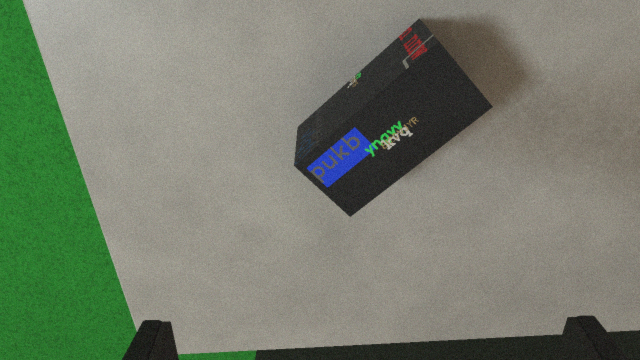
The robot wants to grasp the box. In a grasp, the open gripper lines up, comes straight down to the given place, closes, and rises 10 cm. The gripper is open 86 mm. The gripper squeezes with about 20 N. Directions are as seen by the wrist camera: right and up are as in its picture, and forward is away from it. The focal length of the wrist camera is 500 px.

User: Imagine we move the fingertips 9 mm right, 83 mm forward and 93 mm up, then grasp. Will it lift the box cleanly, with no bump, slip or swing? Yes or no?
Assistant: No

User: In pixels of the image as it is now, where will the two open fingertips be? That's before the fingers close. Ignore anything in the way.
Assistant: (259, 31) and (481, 29)

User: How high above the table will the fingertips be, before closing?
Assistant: 22 mm
